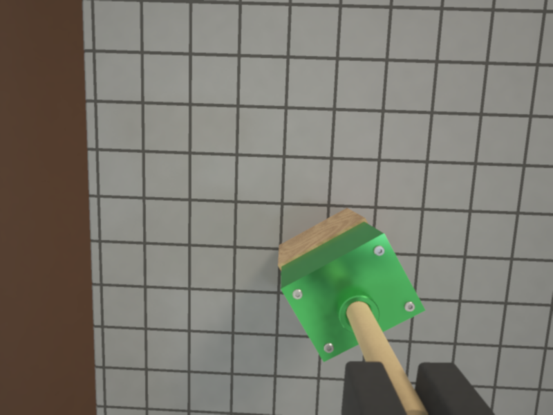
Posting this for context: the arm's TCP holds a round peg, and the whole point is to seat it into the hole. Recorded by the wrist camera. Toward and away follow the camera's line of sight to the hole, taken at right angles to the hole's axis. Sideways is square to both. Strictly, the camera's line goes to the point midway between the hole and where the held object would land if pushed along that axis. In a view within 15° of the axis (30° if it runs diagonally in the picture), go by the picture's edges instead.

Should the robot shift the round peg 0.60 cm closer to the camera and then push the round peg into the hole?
No. That move goes the wrong way. Tilt the round peg's rear end 6.6° closer to the camera, pivoting on its tip. Shift the round peg 0.60 cm farther from the camera. Then slide it straight in.

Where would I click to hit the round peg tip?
[358, 312]

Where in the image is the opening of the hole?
[359, 315]

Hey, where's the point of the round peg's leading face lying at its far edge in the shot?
[362, 320]

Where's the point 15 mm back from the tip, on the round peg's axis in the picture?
[369, 336]

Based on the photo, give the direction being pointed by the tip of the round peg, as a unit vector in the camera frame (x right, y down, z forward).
[-0.01, -0.23, 0.97]

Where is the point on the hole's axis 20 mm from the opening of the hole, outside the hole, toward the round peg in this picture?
[373, 341]

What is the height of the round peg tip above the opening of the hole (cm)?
0.81

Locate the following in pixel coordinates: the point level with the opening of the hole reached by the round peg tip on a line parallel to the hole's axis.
[353, 303]
